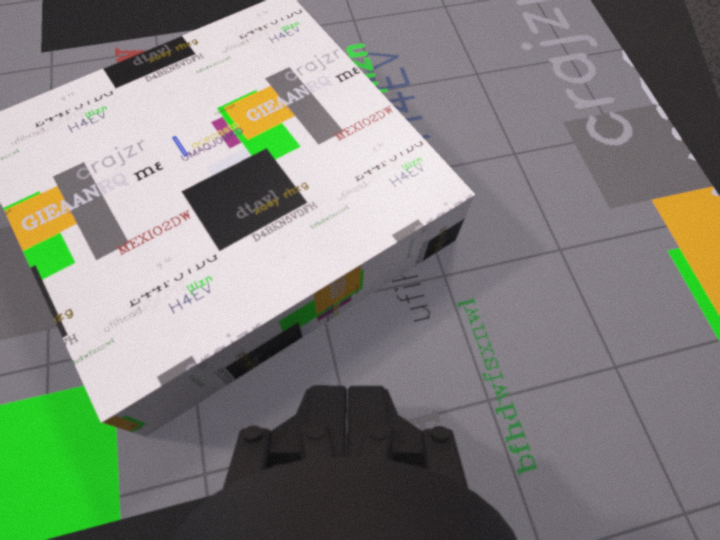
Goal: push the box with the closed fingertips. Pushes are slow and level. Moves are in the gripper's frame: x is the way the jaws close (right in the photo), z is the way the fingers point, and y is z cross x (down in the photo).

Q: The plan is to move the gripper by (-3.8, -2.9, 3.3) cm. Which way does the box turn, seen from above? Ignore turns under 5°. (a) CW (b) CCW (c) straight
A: a
